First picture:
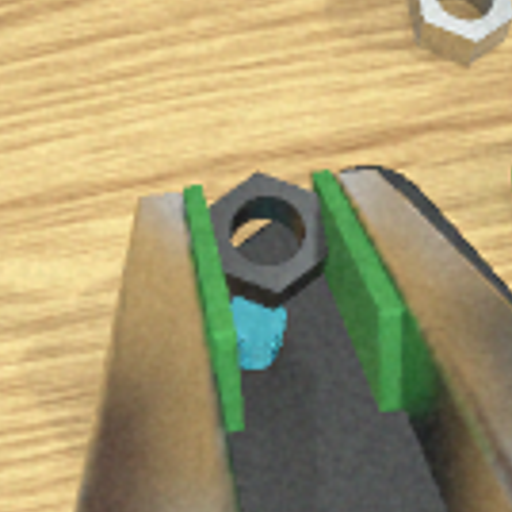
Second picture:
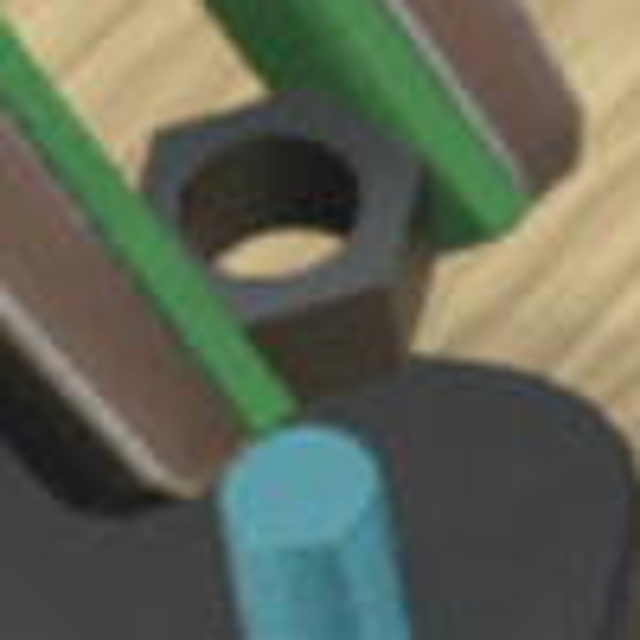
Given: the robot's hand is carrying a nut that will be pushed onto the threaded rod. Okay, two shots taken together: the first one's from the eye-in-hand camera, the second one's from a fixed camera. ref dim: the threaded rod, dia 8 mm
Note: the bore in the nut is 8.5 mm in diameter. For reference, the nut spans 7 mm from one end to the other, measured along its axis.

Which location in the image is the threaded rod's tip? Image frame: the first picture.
(256, 315)

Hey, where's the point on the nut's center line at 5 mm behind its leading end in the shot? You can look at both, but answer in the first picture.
(266, 236)

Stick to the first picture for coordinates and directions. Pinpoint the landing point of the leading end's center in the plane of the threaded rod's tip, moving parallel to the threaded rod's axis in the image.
(258, 296)

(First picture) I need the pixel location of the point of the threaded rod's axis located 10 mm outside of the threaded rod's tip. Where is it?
(259, 290)

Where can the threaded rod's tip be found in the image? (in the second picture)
(300, 485)

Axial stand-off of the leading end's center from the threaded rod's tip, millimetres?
16 mm

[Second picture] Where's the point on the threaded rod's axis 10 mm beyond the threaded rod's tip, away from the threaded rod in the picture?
(274, 351)

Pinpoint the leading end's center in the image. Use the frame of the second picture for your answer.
(288, 301)

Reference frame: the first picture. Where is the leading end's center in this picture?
(264, 252)

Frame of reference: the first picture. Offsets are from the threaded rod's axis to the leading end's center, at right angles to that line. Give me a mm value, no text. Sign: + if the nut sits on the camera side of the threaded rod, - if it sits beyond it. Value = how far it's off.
-3

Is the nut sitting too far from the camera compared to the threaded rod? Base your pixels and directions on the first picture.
Yes

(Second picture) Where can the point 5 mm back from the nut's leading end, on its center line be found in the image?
(275, 230)

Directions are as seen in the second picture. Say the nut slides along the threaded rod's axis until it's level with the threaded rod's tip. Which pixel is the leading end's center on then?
(328, 520)

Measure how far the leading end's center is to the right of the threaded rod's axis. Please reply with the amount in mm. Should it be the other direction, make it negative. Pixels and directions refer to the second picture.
1
